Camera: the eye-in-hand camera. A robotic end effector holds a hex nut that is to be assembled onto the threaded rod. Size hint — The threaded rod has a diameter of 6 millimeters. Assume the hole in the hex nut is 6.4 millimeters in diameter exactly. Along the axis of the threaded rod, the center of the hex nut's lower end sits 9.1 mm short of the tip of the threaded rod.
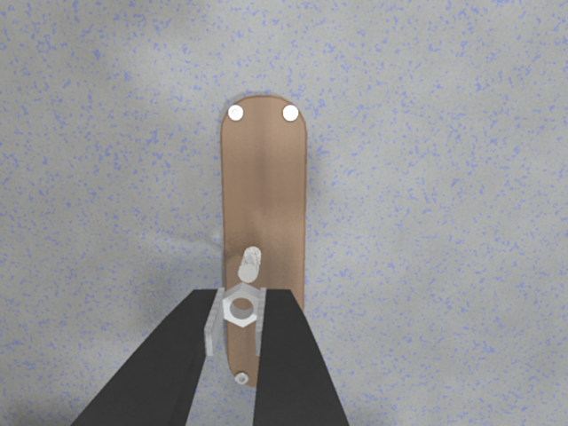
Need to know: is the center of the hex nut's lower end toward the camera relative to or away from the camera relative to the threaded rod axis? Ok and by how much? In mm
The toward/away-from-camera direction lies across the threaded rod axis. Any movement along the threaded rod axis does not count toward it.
Away, 4 mm
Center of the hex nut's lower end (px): (243, 299)
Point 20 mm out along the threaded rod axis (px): (239, 304)
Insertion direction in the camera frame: [0.00, -0.23, 0.97]
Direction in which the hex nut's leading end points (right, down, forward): [0.00, -0.25, 0.97]
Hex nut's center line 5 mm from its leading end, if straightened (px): (241, 308)
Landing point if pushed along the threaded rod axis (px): (246, 286)
